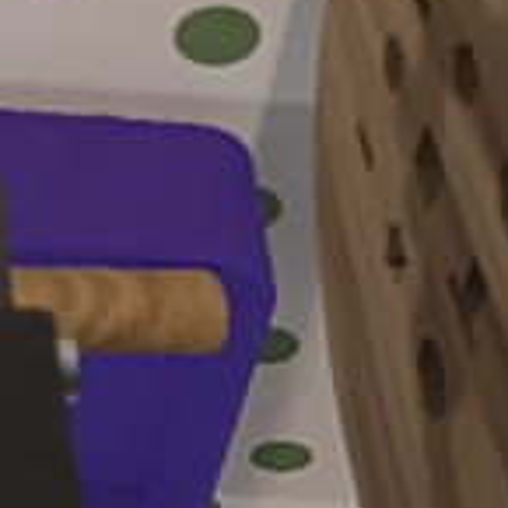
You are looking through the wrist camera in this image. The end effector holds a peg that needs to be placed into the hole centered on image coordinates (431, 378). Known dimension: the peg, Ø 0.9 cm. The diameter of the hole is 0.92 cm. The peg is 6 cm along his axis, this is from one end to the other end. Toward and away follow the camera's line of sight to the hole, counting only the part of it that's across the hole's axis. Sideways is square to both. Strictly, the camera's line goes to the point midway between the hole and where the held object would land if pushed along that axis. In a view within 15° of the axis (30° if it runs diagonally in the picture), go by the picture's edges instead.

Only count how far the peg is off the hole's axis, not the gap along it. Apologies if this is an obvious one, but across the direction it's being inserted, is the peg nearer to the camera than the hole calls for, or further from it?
nearer
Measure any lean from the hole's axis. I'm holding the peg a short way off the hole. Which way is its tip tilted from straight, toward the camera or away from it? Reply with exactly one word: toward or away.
away
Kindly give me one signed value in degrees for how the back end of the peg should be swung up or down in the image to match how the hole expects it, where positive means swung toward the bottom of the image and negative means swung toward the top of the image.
-3.9°
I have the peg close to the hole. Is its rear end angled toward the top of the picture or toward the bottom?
Bottom
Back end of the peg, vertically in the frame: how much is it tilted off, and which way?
3.9°, down
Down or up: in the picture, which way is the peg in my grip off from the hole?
up
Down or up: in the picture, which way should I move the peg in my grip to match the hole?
down
